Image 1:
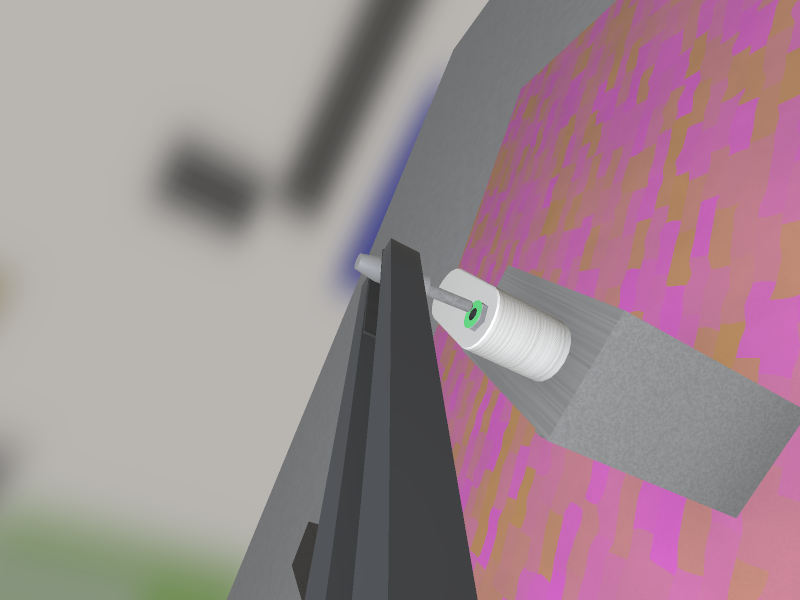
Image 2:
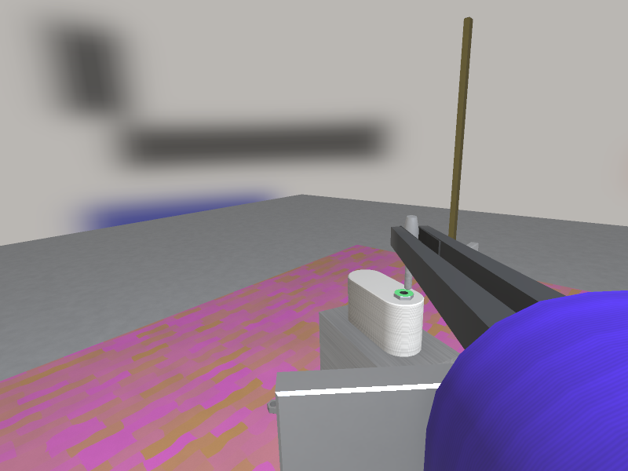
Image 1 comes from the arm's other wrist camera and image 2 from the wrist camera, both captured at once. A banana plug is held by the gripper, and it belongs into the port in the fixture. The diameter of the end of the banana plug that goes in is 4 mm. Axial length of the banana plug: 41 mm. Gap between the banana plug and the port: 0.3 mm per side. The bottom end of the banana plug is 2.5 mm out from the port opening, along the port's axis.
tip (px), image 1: (470, 307)
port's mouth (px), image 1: (472, 314)
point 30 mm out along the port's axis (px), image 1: (395, 276)
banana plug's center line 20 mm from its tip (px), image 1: (418, 285)
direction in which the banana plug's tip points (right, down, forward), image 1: [0.88, 0.34, 0.34]
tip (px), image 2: (407, 288)
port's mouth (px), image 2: (403, 292)
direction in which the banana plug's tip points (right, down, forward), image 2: [0.04, 0.94, 0.34]
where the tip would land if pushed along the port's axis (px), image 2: (407, 292)
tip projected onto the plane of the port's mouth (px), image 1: (476, 310)
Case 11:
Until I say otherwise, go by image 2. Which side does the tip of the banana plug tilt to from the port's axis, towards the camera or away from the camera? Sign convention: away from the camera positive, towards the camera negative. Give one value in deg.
5
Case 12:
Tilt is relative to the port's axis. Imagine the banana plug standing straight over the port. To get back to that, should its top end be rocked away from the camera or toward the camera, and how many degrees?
Away from the camera, 5 degrees.
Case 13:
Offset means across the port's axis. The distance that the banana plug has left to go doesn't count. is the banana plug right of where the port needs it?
yes
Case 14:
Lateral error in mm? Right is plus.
2.0 mm
